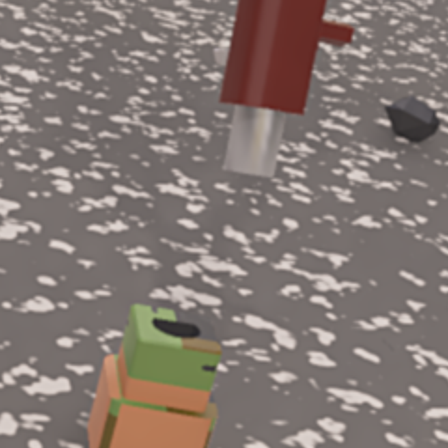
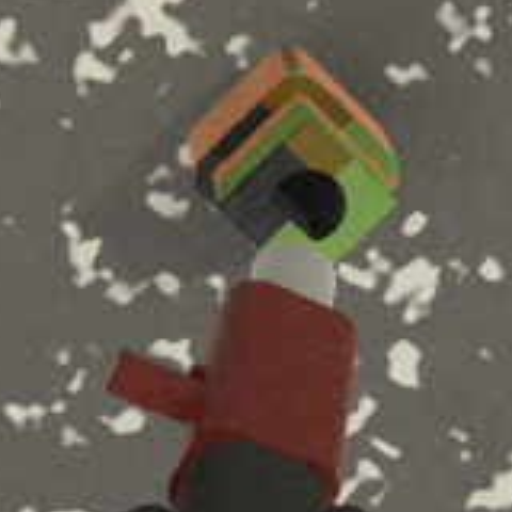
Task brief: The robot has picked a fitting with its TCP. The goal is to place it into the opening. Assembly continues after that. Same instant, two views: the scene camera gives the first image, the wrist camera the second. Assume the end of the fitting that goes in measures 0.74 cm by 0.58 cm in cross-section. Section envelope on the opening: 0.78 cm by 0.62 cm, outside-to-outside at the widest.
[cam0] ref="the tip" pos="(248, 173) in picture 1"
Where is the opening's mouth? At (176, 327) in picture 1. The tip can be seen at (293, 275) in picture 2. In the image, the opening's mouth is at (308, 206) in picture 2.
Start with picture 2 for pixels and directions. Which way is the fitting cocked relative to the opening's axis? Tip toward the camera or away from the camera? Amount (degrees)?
Toward, 9°
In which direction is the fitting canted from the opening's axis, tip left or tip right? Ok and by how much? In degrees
Right, 14°
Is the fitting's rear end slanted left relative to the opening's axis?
Yes
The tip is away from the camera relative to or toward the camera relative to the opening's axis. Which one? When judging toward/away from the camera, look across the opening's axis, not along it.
Toward
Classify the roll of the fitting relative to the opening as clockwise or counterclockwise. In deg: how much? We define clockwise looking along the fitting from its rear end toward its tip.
Counterclockwise, 21°
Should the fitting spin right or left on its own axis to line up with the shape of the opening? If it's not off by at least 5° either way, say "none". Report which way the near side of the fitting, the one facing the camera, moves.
Right
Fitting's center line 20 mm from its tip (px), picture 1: (274, 37)
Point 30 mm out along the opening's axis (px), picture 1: (225, 146)
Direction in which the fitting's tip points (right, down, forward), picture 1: [-0.15, 0.97, 0.17]
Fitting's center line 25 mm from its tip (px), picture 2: (259, 456)
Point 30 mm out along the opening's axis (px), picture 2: (344, 316)
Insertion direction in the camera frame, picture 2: [-0.21, -0.32, 0.92]
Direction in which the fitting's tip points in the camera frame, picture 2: [0.00, -0.52, 0.86]
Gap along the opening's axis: 26 mm
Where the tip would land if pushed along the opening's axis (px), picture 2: (268, 183)
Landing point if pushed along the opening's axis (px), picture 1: (203, 329)
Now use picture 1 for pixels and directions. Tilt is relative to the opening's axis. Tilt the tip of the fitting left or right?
Left
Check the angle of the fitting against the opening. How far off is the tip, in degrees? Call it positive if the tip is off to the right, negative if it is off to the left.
+5°
